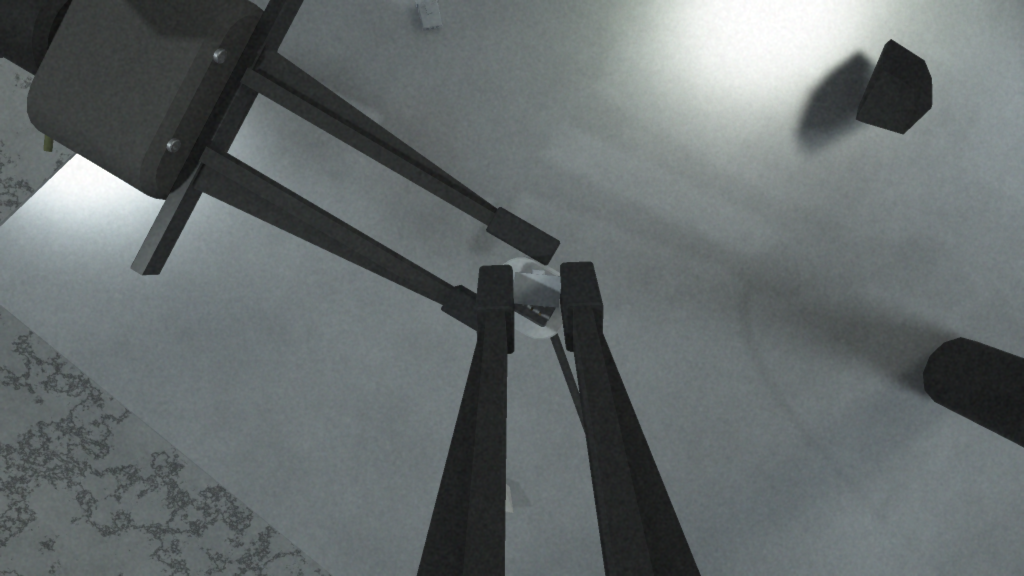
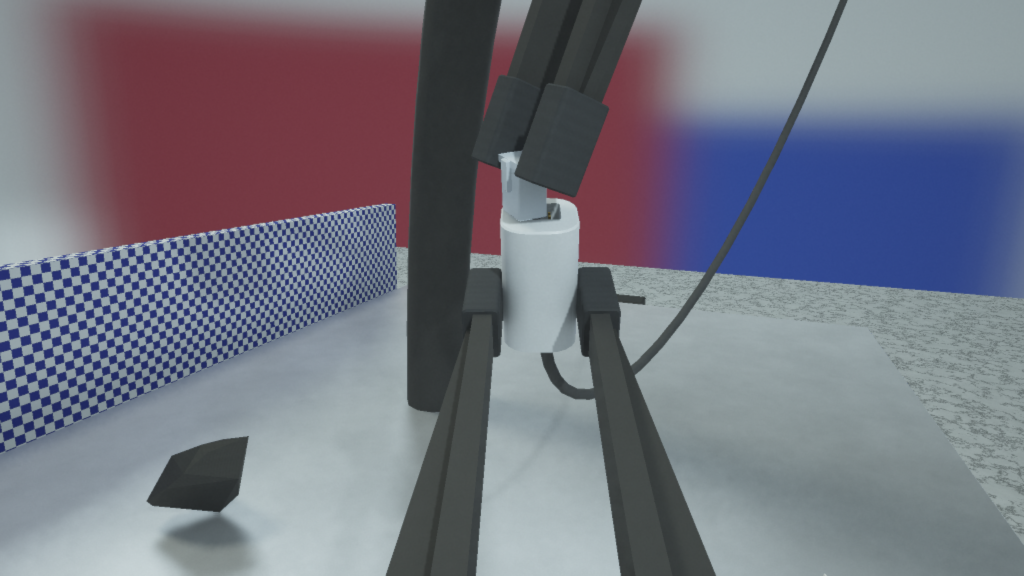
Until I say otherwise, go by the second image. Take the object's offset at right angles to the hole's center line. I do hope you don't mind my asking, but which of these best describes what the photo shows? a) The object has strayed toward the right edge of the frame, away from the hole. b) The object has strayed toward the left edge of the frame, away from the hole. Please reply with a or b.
b

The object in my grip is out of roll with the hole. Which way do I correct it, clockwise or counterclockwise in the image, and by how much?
Clockwise, by 25°.

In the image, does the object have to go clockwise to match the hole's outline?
Yes.

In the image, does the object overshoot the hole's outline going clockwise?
No.

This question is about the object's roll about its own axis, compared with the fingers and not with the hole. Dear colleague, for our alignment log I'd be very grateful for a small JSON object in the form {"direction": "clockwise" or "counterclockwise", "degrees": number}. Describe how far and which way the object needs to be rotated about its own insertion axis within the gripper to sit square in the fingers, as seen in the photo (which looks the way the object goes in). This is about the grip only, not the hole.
{"direction": "counterclockwise", "degrees": 8}

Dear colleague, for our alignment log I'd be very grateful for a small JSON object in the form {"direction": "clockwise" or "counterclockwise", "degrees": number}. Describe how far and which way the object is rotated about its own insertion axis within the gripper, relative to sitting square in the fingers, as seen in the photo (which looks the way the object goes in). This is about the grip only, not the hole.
{"direction": "clockwise", "degrees": 8}

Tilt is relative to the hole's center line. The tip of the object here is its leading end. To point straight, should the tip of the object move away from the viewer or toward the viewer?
away

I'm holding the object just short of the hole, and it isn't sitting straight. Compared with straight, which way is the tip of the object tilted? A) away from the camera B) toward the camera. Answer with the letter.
B

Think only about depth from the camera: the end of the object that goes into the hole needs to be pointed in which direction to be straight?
Away from the camera

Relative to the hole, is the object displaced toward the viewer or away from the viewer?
Toward the viewer
